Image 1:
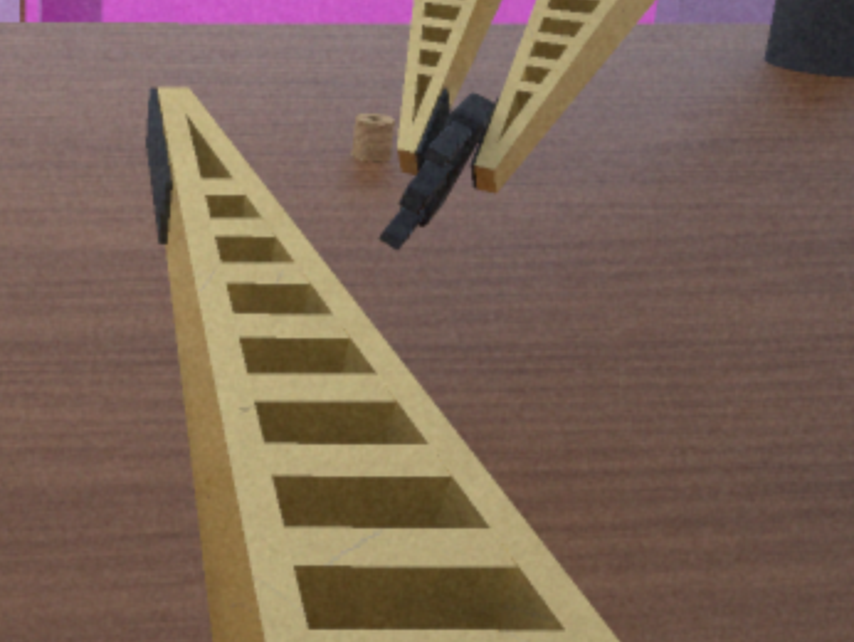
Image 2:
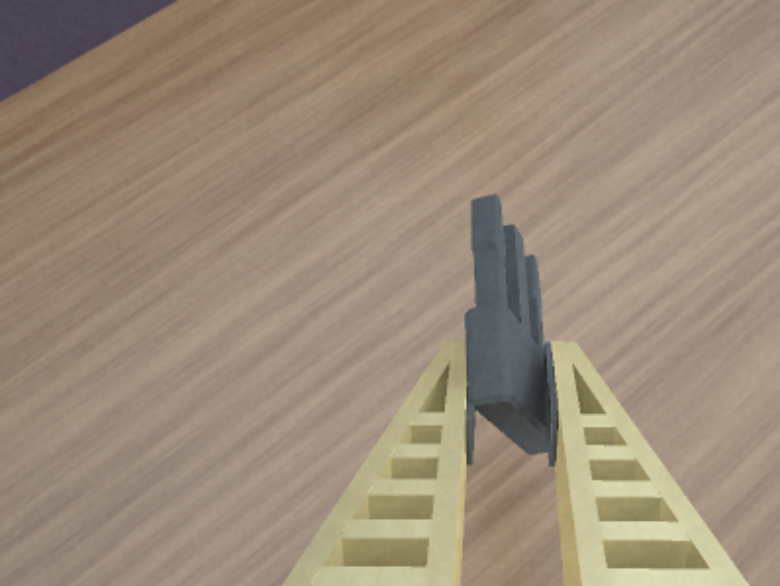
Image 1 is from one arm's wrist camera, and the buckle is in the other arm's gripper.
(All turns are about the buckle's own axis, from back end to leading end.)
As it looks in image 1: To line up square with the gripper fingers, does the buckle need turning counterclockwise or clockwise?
Counterclockwise
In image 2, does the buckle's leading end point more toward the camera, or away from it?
Away
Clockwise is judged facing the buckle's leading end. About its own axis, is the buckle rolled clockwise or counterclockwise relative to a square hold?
Clockwise
